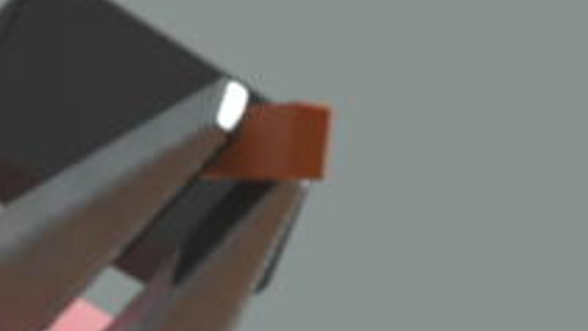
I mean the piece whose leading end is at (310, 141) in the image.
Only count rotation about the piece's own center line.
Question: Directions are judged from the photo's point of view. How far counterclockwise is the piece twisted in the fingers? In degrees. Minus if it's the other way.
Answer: +25.0

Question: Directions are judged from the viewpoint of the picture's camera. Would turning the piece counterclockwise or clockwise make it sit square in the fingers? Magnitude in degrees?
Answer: 25.0 degrees clockwise
